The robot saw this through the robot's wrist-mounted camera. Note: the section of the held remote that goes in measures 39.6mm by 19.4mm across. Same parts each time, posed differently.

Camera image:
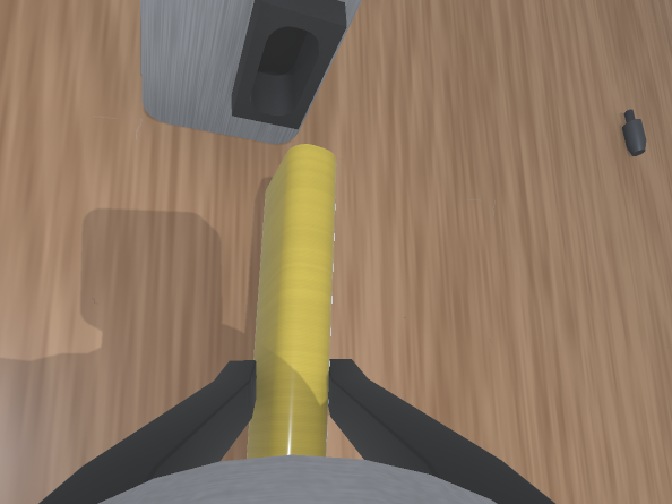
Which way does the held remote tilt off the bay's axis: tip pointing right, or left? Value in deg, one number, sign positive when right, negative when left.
5.4

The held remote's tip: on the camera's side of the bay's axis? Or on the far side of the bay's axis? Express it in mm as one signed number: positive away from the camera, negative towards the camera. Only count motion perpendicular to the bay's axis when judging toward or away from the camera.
10.7

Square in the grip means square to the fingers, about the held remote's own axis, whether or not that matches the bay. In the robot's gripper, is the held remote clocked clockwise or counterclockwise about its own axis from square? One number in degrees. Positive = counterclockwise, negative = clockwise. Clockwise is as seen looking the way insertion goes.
-21.2

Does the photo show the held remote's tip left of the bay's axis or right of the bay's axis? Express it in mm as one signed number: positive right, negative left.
4.3

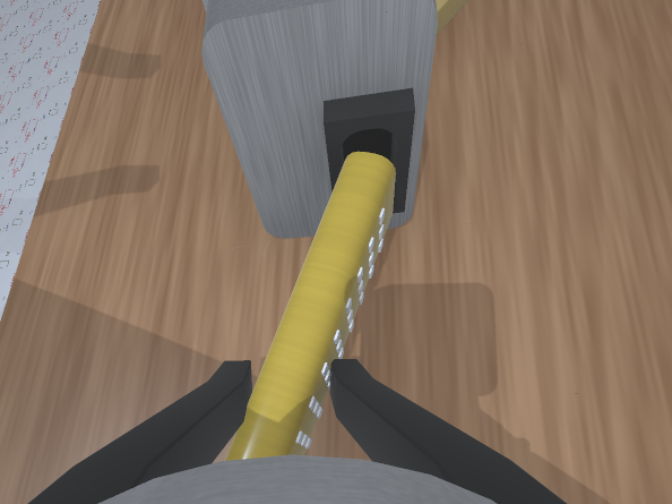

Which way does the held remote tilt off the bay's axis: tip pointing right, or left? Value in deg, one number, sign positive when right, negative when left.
20.8

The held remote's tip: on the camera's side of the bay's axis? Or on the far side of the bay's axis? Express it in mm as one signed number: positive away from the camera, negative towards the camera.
3.2

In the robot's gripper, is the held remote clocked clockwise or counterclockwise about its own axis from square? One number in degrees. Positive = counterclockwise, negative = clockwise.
10.9

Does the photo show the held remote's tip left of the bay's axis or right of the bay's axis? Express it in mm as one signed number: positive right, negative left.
0.2

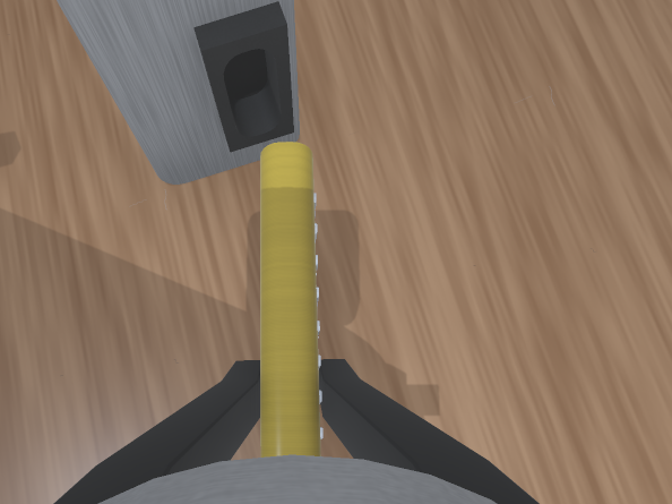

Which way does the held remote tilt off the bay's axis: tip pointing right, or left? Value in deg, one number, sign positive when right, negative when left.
16.1

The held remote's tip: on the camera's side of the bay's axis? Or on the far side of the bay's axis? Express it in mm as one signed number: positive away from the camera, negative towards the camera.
6.8

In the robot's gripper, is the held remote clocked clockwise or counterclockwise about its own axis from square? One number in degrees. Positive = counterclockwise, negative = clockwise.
0.0

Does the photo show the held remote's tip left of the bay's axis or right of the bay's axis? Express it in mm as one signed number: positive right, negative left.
2.0

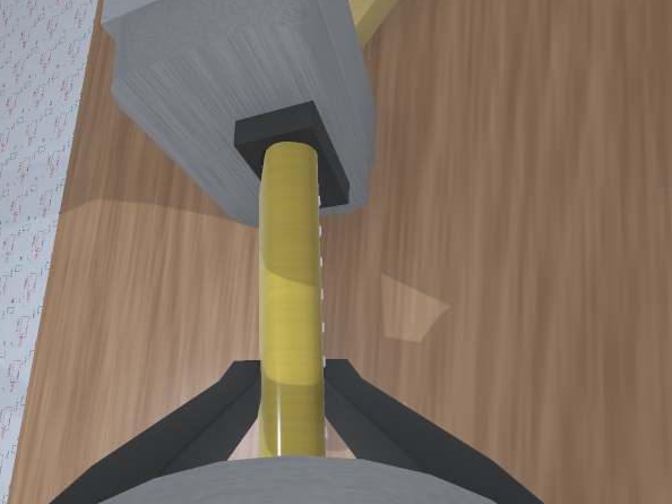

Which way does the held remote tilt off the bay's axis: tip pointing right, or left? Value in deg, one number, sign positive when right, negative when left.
-3.5

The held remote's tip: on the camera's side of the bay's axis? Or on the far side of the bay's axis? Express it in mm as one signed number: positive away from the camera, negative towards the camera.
-4.6

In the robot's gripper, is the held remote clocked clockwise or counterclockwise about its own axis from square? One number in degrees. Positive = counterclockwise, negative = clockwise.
-9.1

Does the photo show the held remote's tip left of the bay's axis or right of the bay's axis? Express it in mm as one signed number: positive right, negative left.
-4.2

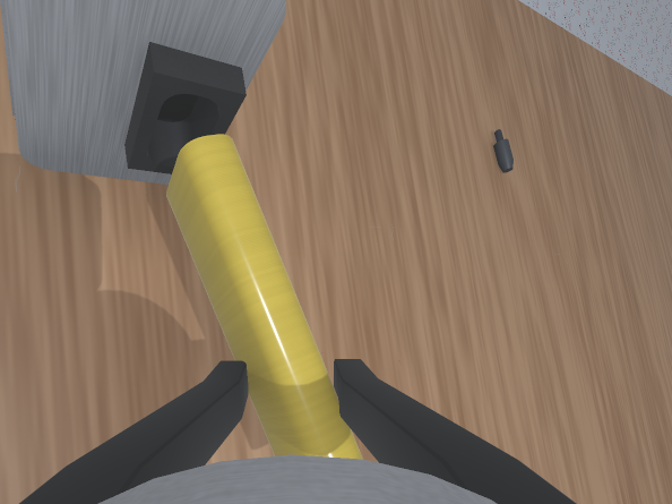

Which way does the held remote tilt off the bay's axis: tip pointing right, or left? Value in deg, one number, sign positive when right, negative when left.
-13.9

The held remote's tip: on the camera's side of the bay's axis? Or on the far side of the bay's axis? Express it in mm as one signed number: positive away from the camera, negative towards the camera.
-4.7

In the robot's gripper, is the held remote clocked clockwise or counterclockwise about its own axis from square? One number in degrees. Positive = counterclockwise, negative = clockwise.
-27.1

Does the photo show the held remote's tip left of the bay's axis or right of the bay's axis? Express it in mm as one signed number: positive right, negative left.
3.7

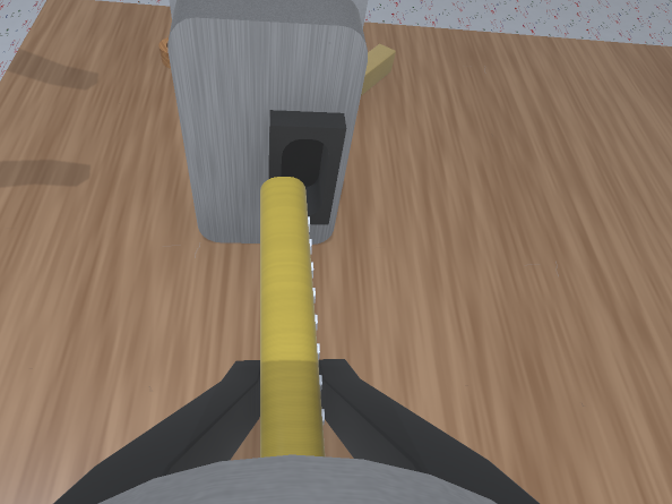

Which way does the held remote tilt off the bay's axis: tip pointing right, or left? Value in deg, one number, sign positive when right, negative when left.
0.0

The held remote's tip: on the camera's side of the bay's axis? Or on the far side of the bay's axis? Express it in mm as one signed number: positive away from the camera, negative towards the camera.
6.1

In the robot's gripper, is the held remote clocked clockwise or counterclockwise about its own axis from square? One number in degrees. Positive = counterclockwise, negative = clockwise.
0.2

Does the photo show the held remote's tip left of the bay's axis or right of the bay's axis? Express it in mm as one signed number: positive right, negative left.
-9.4

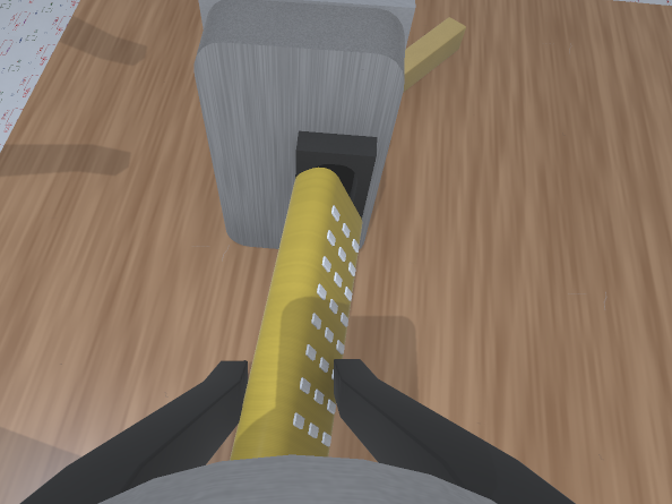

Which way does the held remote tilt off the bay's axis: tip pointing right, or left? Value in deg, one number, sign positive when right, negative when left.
4.4

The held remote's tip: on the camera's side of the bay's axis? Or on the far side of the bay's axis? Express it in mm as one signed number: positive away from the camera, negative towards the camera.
-0.1

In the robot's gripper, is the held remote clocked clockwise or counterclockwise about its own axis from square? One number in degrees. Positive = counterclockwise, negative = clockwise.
30.4

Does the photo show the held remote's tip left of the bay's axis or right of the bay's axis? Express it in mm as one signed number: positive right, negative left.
0.0

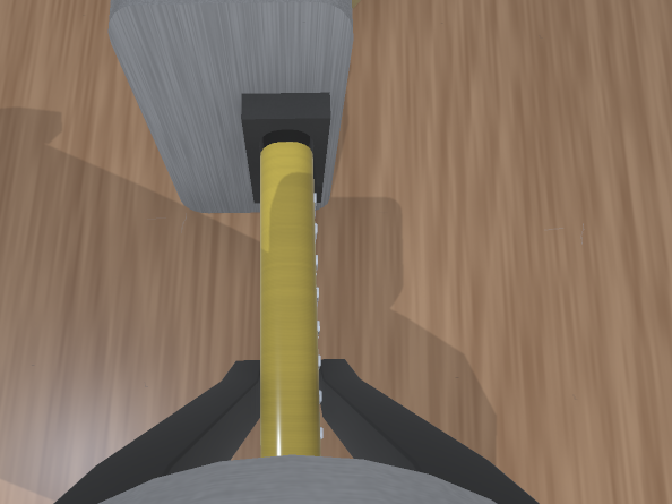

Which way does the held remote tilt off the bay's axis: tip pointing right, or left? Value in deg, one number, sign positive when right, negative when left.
0.0

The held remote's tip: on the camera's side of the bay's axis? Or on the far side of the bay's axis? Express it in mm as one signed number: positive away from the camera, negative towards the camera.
0.0

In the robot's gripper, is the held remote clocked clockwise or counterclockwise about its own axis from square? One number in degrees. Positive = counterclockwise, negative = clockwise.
0.0

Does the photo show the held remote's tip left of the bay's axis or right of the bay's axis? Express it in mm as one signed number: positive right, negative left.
0.0
